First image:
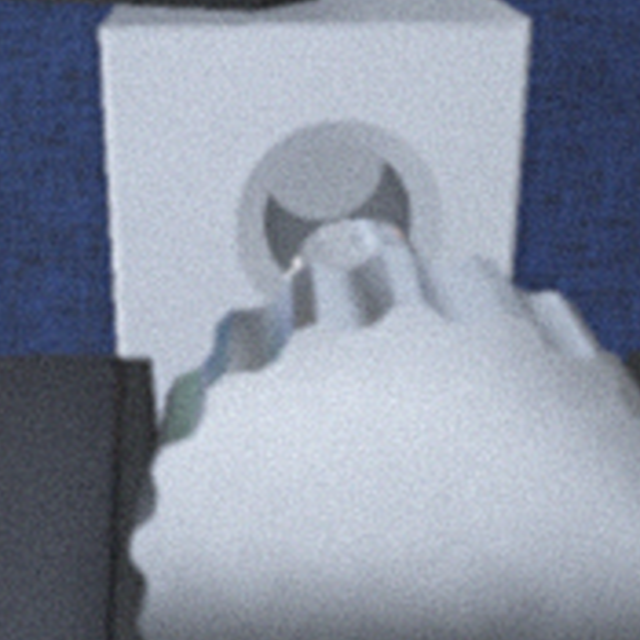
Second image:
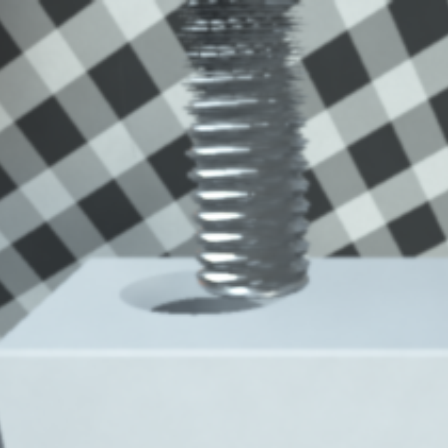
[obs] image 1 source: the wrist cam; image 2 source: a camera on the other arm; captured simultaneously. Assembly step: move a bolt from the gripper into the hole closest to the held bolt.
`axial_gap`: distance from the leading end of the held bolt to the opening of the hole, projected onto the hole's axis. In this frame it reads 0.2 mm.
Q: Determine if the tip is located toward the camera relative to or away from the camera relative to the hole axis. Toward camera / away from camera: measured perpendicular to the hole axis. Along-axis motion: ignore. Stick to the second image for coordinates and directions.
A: away
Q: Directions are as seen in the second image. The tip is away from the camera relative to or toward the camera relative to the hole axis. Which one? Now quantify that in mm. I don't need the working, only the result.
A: away, 1 mm
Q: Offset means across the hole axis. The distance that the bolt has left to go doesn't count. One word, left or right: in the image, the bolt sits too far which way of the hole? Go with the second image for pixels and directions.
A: right
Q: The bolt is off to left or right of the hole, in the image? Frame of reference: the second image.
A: Right
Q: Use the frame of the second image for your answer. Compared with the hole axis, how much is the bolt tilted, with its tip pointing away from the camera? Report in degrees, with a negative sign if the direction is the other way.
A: +1
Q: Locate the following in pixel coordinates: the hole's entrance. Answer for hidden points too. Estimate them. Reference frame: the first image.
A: x=339, y=228
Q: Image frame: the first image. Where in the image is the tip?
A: x=354, y=284
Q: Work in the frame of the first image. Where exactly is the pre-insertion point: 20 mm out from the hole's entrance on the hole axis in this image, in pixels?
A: x=360, y=313
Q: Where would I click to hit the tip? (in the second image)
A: x=253, y=284
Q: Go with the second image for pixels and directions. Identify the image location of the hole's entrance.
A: x=206, y=290
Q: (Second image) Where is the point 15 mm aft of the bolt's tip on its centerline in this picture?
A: x=245, y=88
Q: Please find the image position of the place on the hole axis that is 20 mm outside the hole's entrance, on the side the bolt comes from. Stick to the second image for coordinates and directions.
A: x=185, y=14
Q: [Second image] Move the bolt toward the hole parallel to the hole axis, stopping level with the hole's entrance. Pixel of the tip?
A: x=253, y=286
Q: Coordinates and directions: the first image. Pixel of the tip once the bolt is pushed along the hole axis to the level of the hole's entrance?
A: x=354, y=284
